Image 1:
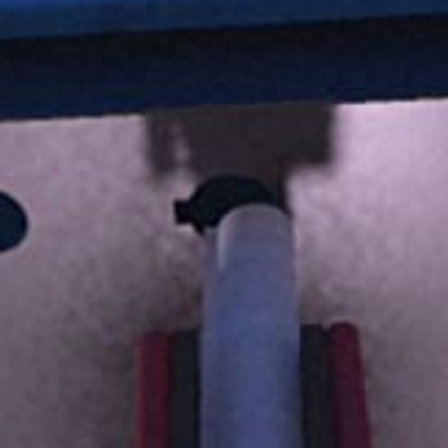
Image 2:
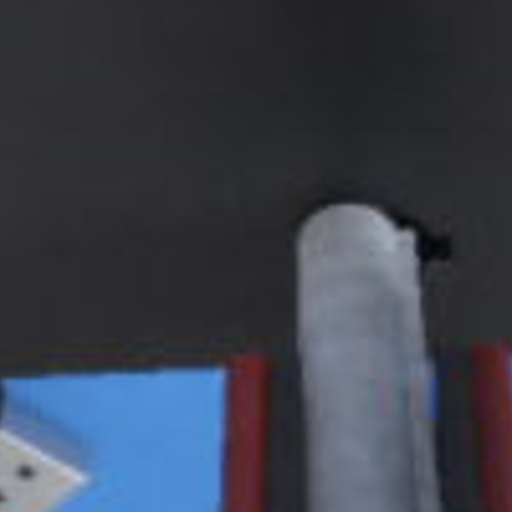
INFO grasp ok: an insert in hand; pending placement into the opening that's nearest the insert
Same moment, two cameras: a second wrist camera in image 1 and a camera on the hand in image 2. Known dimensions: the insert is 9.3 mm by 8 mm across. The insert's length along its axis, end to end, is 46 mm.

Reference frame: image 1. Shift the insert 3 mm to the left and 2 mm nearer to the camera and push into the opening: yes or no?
Yes. It's already straight, so go ahead.
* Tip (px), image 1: (255, 234)
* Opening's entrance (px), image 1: (230, 210)
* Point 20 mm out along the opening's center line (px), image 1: (233, 345)
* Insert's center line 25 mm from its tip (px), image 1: (259, 410)
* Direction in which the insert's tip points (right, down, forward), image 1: [0.05, -0.74, 0.67]
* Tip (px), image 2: (347, 243)
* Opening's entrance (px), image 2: (378, 254)
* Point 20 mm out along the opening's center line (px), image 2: (388, 430)
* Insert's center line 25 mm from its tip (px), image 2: (360, 472)
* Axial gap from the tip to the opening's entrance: 1 mm
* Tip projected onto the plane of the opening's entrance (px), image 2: (347, 233)
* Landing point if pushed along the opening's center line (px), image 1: (255, 226)
